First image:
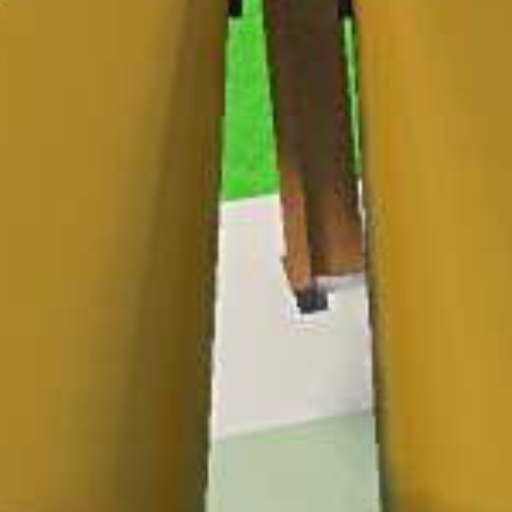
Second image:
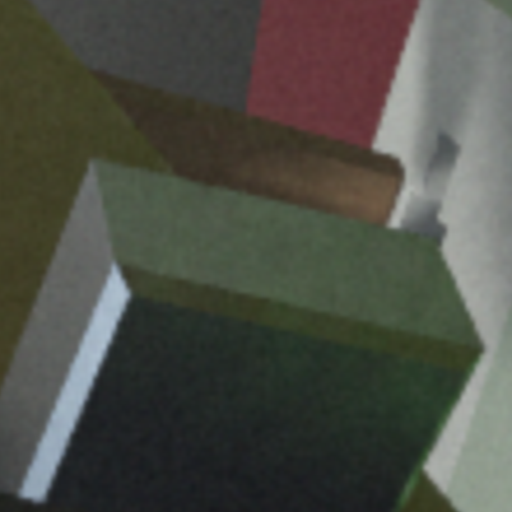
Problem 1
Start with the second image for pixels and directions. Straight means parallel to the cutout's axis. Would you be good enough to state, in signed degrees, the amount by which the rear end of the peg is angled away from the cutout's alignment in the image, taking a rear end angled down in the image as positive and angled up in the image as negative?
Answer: -3°
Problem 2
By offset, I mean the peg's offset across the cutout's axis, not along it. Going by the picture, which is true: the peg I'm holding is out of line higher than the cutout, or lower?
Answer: lower
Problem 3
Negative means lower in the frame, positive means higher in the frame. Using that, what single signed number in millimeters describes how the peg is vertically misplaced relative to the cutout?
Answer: -2 mm
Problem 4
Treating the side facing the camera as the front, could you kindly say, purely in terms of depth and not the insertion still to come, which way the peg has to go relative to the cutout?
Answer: Toward the back
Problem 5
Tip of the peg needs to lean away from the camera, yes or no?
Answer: Yes
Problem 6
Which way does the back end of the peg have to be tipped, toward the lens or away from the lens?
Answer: Toward the lens
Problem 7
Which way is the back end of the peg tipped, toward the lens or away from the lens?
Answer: Away from the lens
